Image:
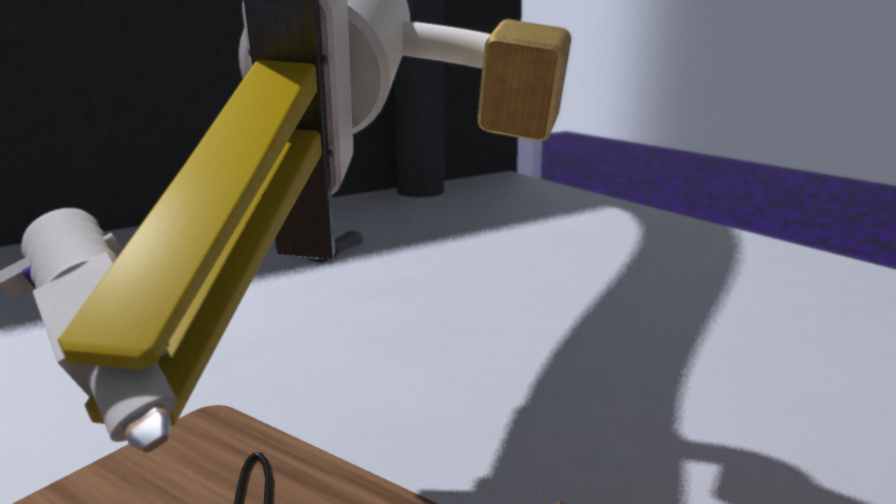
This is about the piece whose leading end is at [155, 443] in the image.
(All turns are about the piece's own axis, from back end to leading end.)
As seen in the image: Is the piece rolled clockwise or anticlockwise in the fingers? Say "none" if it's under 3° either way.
anticlockwise
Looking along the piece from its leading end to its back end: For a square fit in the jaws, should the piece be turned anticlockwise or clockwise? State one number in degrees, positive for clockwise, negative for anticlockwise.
14
